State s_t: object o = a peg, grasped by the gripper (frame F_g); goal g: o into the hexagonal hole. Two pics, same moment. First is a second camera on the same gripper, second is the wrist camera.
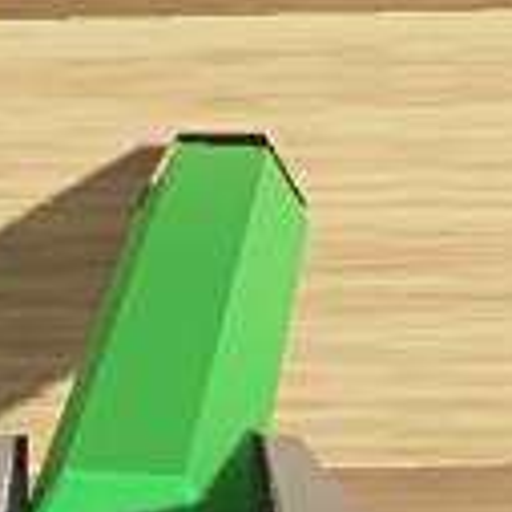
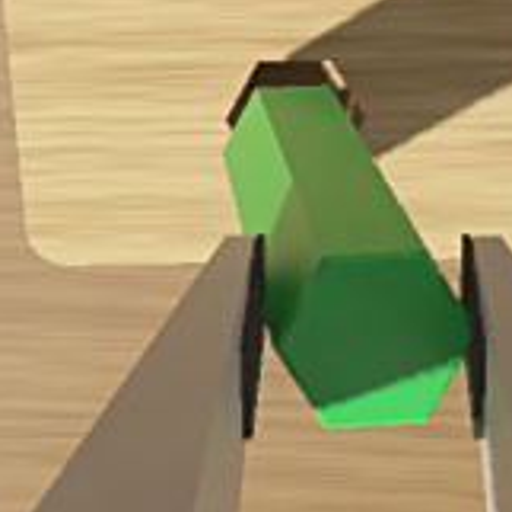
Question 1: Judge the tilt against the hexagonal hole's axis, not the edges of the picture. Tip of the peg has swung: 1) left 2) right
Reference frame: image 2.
1

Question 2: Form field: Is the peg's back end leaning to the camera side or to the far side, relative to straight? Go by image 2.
The back end leans 8° to the camera side.

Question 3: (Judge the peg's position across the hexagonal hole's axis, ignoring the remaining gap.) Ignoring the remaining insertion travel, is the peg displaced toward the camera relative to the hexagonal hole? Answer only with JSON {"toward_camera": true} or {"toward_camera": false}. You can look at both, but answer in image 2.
{"toward_camera": false}
